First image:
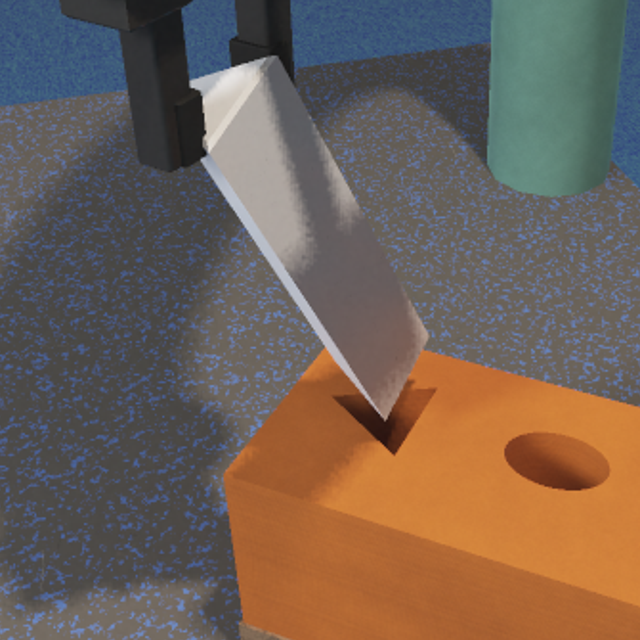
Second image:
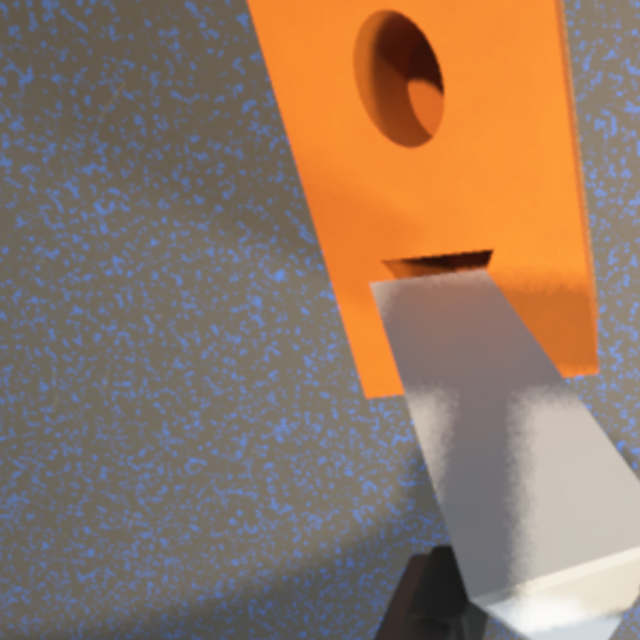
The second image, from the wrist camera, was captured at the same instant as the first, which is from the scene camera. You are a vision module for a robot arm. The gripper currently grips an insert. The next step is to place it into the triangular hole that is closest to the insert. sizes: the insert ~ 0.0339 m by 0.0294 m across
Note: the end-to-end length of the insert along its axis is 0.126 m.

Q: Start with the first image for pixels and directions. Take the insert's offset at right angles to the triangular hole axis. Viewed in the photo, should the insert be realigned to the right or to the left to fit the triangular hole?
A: Right
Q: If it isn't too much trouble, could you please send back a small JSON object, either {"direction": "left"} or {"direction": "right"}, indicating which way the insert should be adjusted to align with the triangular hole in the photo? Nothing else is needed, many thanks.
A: {"direction": "right"}
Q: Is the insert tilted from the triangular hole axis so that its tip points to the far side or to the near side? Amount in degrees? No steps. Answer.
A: 14.9 degrees to the far side
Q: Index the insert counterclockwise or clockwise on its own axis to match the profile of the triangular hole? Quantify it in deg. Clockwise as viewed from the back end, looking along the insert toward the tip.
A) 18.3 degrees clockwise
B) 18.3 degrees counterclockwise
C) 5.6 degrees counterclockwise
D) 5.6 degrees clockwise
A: C
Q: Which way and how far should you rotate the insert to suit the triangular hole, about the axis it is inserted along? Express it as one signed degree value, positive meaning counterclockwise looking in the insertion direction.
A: +5.6°
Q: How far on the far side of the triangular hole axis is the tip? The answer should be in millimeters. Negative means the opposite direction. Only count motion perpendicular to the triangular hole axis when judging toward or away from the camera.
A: 1.4
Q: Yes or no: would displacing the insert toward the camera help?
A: Yes
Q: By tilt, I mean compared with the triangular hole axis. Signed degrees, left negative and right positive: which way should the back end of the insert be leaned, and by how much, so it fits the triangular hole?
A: +19.1°
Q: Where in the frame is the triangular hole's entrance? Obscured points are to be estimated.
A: [388, 412]
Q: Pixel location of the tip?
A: [384, 373]
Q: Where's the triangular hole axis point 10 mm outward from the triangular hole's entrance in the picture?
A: [387, 389]
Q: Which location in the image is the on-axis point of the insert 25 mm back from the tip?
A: [357, 330]
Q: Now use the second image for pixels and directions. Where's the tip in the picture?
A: [432, 304]
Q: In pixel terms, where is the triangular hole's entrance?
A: [444, 287]
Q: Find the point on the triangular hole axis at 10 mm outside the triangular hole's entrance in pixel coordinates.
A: [438, 295]
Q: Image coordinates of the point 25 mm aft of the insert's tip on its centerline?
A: [449, 339]
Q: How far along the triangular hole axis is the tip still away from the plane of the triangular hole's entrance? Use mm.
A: 15.8 mm
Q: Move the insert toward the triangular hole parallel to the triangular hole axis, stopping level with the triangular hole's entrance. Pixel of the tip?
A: [443, 292]
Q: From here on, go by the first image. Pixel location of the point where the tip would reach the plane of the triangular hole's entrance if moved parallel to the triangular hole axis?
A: [384, 409]
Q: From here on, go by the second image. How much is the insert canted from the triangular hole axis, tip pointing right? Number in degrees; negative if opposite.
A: -22.0
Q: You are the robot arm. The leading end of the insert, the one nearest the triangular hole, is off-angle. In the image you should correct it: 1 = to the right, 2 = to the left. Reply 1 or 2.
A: 1
